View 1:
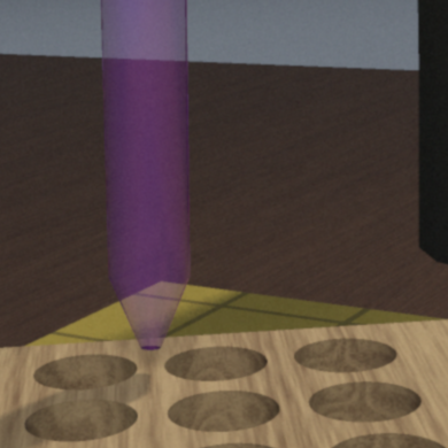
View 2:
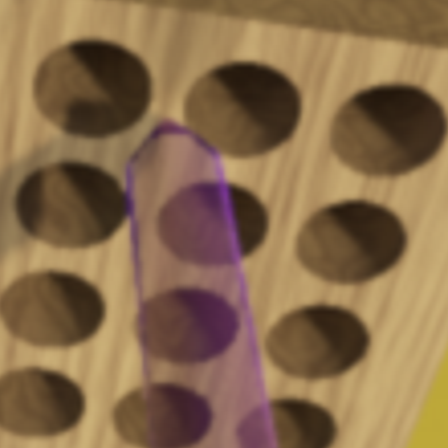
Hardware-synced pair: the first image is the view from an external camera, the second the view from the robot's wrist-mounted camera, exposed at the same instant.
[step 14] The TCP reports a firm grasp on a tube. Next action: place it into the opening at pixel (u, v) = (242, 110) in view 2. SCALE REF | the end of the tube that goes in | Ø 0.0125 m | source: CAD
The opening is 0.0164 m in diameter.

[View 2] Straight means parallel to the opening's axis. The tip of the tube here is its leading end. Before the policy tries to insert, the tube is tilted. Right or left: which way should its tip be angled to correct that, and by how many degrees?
Right, 4 degrees

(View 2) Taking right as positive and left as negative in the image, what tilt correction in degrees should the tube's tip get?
4°

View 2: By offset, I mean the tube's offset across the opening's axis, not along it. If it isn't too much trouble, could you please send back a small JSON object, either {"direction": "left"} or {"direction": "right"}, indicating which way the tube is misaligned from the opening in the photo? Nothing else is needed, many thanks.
{"direction": "left"}

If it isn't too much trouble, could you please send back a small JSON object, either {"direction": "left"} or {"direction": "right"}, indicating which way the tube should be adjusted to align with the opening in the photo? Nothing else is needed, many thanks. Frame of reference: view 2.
{"direction": "right"}

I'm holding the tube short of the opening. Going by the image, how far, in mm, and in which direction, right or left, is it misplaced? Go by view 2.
10 mm, left

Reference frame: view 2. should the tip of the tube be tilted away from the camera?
no

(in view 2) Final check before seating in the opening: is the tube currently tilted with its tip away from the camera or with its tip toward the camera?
It is tilted with its tip 4° away from the camera.
